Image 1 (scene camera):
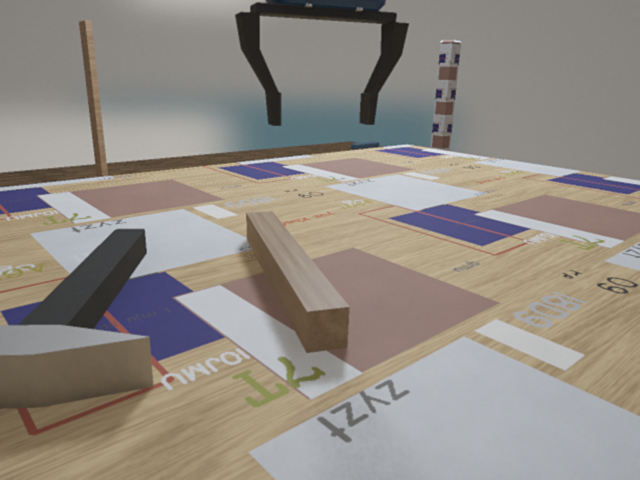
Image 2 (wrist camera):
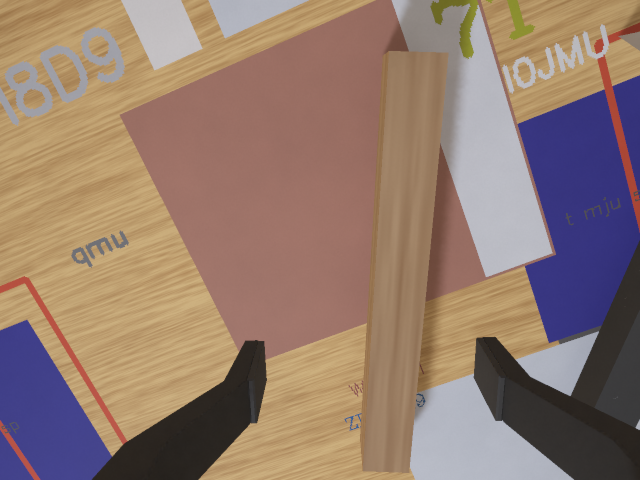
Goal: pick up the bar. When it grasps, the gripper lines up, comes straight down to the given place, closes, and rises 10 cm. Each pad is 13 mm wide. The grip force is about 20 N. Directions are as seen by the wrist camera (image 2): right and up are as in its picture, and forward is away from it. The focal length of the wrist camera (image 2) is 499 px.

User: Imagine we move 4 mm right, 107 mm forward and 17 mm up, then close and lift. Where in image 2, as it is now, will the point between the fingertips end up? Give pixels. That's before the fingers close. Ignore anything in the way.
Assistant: (356, 276)

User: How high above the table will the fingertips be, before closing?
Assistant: 13 mm

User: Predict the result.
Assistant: A finger hits the bar on the way in.
